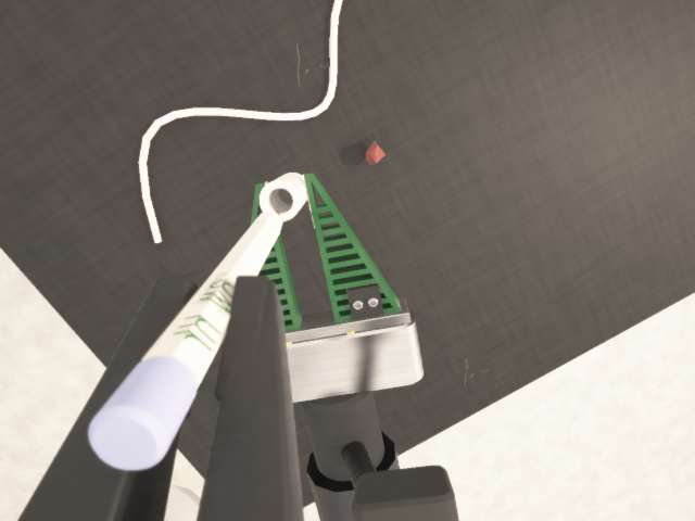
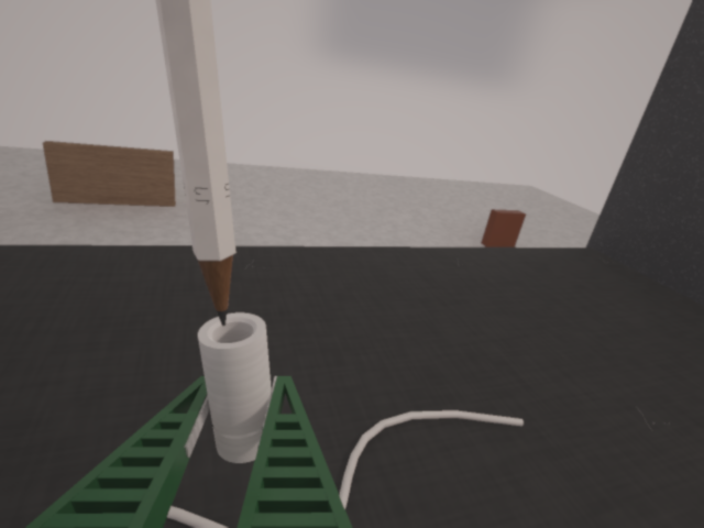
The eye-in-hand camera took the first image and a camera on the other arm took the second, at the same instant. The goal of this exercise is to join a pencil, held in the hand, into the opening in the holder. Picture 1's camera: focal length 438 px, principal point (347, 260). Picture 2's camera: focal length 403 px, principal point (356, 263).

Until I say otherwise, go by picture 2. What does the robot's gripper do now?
Swing the pencil's rear end 3 degrees away from the viewer, pivoting on its leading end. Shift the pencil 2 mm to the right and 3 mm away from the viewer. Then push it straight in.
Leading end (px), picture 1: (278, 211)
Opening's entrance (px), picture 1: (279, 201)
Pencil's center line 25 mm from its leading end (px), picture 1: (269, 224)
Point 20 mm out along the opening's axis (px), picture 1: (271, 208)
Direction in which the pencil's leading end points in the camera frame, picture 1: [-0.01, -0.32, 0.95]
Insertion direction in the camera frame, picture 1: [0.02, -0.28, 0.96]
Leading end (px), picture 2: (223, 325)
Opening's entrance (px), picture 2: (232, 329)
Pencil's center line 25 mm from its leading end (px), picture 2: (213, 240)
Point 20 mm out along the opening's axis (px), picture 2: (224, 265)
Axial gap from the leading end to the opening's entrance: 4 mm
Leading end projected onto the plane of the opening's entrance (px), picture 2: (225, 337)
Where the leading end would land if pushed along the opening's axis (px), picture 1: (279, 209)
